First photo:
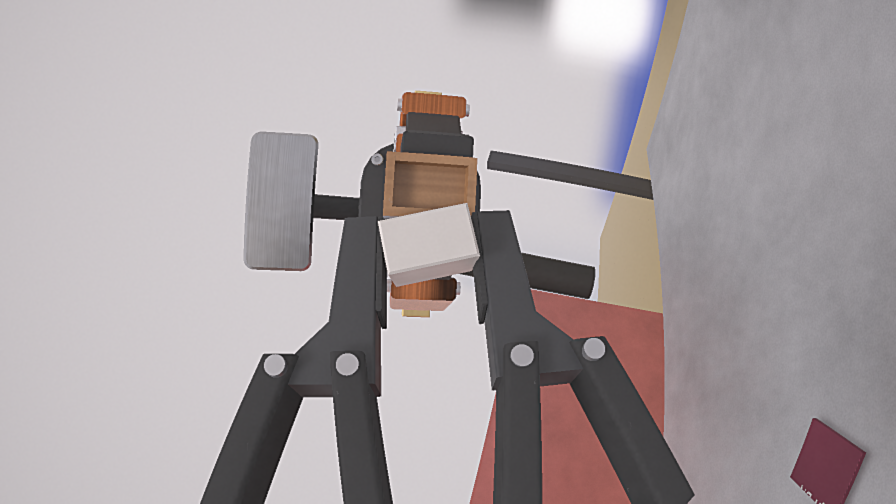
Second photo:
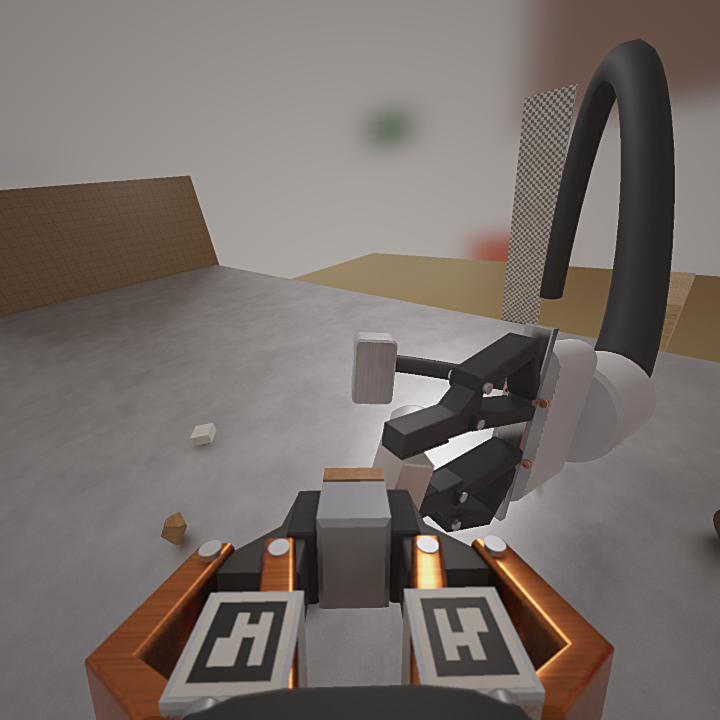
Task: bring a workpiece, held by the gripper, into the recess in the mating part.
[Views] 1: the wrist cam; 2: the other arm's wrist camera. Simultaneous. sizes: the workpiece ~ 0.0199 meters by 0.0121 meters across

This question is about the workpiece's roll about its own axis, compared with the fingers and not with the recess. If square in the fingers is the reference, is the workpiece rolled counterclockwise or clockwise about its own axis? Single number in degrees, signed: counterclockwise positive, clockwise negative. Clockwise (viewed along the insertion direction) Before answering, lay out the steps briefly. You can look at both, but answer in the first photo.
Across its leading end, its midline runs from (393, 264) to (464, 249)
Square in the fingers, that would run from (393, 258) to (465, 255)
So it's rolled about 9° counterclockwise
So: 9
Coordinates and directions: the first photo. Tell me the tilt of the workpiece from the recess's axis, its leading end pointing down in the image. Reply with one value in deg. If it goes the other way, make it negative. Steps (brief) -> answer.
Leading end at (429, 256)
20 mm back along its center line: (428, 239)
If it were straight, that would be at (438, 260)
The difference has a component of 20.8 px up in the image
At about 4.59 px/mm, that's 20.8 / 4.59 = 4.5 mm
Its tail end leans asin(4.5 / 20) = 13° that way, so its leading end points down in the image
So: 13
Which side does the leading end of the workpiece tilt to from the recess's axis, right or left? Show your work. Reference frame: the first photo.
Leading end at (429, 256)
20 mm back along its center line: (428, 239)
If it were straight, that would be at (438, 260)
The difference has a component of 9.3 px left
At about 4.57 px/mm, that's 9.3 / 4.57 = 2.0 mm
Its tail end leans asin(2.0 / 20) = 6° that way, so its leading end points right
So: right
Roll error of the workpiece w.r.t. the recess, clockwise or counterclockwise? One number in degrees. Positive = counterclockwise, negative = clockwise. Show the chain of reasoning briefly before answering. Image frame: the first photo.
Across its leading end, its midline runs from (393, 264) to (464, 249)
Matched to the recess, that would run from (393, 255) to (465, 258)
So it's rolled about 14° counterclockwise
So: 14
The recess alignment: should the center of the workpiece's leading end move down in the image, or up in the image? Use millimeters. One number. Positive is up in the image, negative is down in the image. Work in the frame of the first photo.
19.5
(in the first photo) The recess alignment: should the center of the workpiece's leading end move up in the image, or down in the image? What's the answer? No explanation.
up
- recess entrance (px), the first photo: (430, 185)
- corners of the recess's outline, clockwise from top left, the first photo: (395, 160), (468, 165), (466, 210), (392, 206)
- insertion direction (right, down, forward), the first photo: [-0.14, -0.03, 0.99]
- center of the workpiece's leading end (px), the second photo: (411, 490)
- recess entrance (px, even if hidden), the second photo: (353, 504)
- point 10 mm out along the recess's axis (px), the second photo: (353, 486)
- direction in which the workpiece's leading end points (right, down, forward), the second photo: [0.24, 0.30, -0.92]
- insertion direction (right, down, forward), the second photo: [0.02, 0.19, -0.98]
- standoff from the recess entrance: 6.8 mm
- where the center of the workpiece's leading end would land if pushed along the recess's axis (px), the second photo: (415, 503)
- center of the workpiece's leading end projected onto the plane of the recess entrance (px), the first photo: (426, 255)
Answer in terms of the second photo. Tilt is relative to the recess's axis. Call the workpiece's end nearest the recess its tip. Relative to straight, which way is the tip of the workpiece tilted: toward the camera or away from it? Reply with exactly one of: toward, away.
away
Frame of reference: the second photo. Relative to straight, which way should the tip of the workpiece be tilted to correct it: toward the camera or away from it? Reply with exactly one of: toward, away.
toward
